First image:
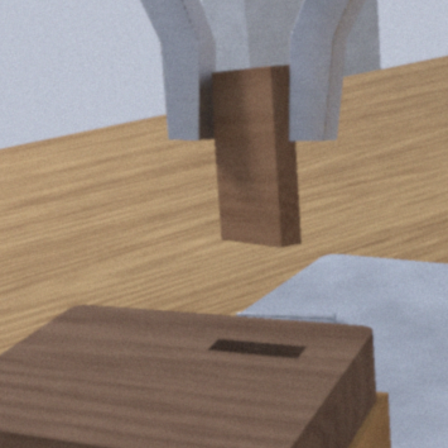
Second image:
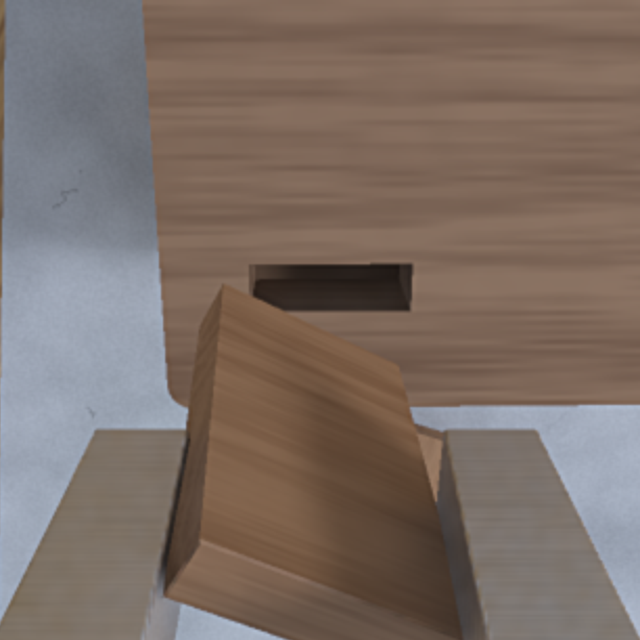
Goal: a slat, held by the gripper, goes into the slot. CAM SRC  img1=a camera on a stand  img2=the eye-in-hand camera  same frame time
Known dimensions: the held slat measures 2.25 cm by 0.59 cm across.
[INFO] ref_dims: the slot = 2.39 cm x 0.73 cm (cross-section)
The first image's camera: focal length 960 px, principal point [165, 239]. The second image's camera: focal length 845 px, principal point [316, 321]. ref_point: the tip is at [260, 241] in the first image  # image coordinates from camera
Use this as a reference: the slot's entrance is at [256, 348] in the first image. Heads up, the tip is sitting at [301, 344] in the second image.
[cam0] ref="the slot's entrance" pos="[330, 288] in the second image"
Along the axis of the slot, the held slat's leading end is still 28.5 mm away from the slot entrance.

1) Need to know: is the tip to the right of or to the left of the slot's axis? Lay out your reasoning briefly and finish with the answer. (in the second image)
Tip at [301, 344], slot at [330, 288]
Gap along the axis ≈ 28.5 mm
Pushed straight in, it lands at [300, 271]
Its miss has a component of 29.6 px to the left
Scale that way ≈ 6.85 px/mm
Offset = 29.6 / 6.85 = 4.3 mm
=> left
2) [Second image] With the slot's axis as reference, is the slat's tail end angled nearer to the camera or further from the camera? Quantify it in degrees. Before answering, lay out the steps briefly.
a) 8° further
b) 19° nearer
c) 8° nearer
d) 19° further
If it were straight, the slat would be seen about 22° from end-on
It's seen about 30° from end-on
Its tail end leans 30 - 22 = 8° further from the camera, so its tip points nearer to the camera
=> a
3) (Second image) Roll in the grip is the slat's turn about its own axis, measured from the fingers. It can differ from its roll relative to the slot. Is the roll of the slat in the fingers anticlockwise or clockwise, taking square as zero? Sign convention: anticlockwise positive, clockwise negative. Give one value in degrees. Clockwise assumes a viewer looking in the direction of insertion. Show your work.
Across its tip, its midline runs from [211, 303] to [384, 383]
Square in the fingers, that would run from [201, 347] to [399, 342]
So it's rolled about 29° clockwise
=> -29
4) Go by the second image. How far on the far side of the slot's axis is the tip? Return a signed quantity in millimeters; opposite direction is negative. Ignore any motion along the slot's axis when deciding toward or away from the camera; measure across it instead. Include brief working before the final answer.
The second image: tip at [301, 344], slot at [330, 288]
The first image: tip at [260, 241], slot at [256, 348]
Let g be the gap along the axis, d the offset away from the second image's camera, and s the offset to the right in the second image
s ≈ -4.3 mm
In the second image it looks 6.0 mm out along the axis: 0.31 g + 0.95 d + 0.05 s = 6.0
In the first image it looks 24.6 mm out along the axis: 0.92 g + 0.37 d + 0.13 s = 24.6
Solving: g = 28.4 mm, d = -2.7 mm
=> -2.7
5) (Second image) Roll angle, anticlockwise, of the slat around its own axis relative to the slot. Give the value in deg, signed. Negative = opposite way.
-29
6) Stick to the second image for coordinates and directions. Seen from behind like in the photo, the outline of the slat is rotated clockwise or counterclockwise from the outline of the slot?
clockwise
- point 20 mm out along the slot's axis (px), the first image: [249, 271]
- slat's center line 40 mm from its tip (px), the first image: [248, 68]
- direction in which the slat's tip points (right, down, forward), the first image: [0.08, 0.99, 0.14]
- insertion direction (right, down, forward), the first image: [0.11, 0.95, 0.28]
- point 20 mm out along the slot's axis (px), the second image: [336, 338]
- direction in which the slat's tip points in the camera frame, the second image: [-0.06, -0.47, 0.88]
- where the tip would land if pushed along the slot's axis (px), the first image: [269, 354]
